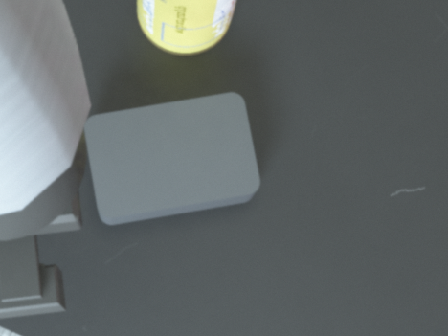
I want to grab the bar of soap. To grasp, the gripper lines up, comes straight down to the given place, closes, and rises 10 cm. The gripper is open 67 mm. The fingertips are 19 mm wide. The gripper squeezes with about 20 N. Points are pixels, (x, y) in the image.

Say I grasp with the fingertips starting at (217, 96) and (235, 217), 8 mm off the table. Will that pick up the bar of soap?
Yes
